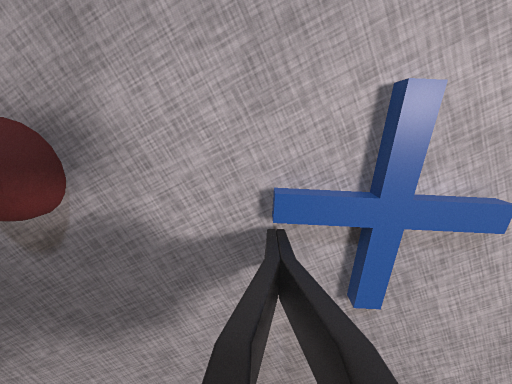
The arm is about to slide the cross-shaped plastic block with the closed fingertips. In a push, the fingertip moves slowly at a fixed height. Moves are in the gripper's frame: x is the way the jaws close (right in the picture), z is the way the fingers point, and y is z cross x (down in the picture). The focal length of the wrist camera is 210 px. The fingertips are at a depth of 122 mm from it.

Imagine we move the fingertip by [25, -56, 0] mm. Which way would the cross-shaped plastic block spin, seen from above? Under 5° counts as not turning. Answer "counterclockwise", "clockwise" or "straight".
clockwise

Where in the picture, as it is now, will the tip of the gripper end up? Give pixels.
[330, 150]

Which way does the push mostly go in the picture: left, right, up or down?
up

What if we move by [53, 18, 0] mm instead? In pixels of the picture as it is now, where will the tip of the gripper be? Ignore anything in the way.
[362, 275]

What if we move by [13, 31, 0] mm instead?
[294, 290]
